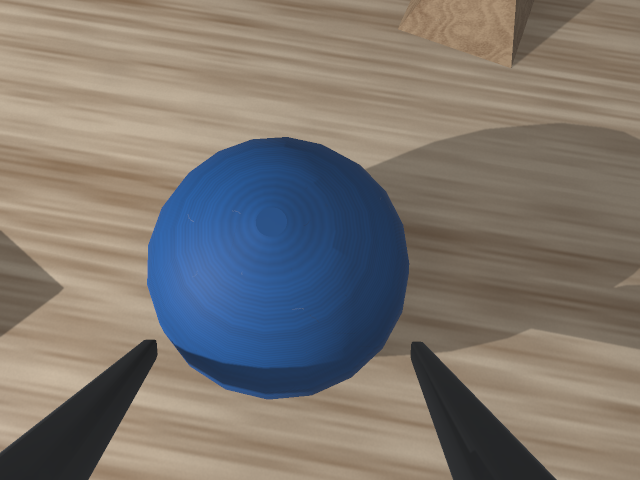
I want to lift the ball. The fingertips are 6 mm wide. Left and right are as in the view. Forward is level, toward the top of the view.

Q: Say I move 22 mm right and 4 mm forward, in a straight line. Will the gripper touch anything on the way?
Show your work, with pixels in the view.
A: Path of the gripper's tip: [284, 348] to [373, 331]
Height above the table: 42 mm to 42 mm
After 4 mm, a finger hits the ball at [171, 338].
Answer: Yes
